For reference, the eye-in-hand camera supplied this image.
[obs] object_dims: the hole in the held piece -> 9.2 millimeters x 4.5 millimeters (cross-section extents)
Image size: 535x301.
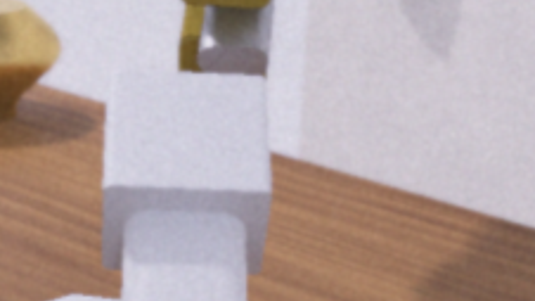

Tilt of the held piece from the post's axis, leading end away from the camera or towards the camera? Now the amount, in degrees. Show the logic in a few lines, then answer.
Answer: If it were straight, the held piece would be seen about 35° from end-on
It's seen about 43° from end-on
Its tail end leans 43 - 35 = 8° away from the camera, so its leading end points towards the camera
=> towards, 8°
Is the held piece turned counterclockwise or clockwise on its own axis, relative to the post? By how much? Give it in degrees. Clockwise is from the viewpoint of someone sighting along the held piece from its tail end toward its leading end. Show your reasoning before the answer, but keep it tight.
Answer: Across its leading end, its midline runs from (107, 112) to (261, 119)
Matched to the post, that would run from (107, 115) to (261, 115)
So it's rolled about 3° clockwise
=> clockwise, 3°
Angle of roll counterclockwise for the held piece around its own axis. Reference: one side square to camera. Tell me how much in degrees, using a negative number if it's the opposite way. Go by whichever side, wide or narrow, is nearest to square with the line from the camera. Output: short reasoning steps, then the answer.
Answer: Across its leading end, its midline runs from (107, 112) to (261, 119)
Square to the camera, that would run from (107, 115) to (261, 115)
So it's rolled about 3° clockwise
=> -3
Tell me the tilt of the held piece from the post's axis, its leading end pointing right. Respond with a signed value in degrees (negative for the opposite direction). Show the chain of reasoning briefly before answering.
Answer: Leading end at (184, 115)
20 mm back along its center line: (184, 242)
If it were straight, that would be at (168, 222)
The difference has a component of 18.7 px right
At about 9.13 px/mm, that's 18.7 / 9.13 = 2.0 mm
Its tail end leans asin(2.0 / 20) = 6° that way, so its leading end points left
=> -6
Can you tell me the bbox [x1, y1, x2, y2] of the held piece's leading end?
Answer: [106, 67, 267, 161]
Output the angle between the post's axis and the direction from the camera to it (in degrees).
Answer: 32°
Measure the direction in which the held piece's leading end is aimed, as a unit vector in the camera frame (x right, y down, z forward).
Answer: [0.00, -0.83, 0.55]
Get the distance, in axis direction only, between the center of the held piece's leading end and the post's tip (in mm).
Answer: 12.7 mm
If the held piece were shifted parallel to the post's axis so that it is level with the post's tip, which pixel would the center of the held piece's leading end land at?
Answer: (193, 56)
